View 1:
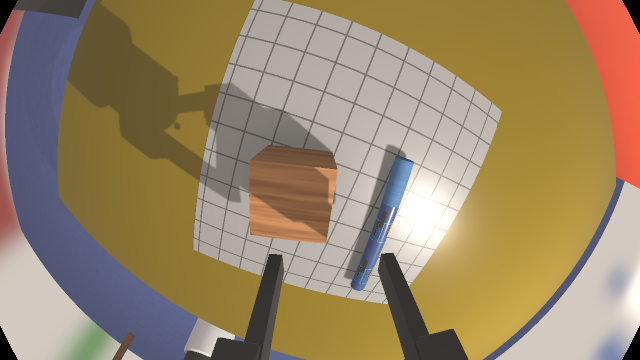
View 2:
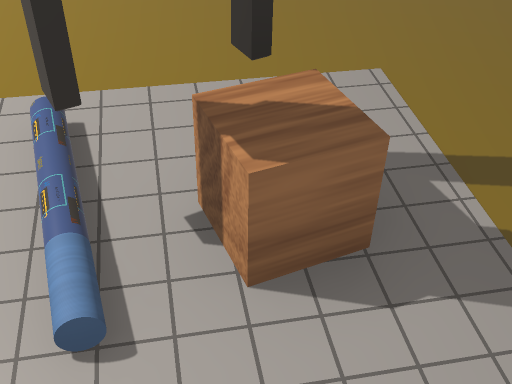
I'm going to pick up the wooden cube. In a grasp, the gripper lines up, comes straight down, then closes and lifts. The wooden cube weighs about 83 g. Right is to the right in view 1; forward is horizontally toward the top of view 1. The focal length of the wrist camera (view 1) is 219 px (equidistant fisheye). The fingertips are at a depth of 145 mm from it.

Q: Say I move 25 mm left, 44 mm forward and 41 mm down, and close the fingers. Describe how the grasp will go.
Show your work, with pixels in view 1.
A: Open fingertips: (255, 183) and (342, 184)
Their height above the table: 14 mm
Way in: clear.
The fingers overlap it by 38 mm from their tips.
Width at the pads: 53 mm
Once gripped, the pads press on it about 5° from head-on.
Weight: about 83 g
Center of mass: (294, 189), 1 mm horizontally from the middle of where it's gripped
The pads can hold that.
Answer: It's held firmly, and lifts cleanly.
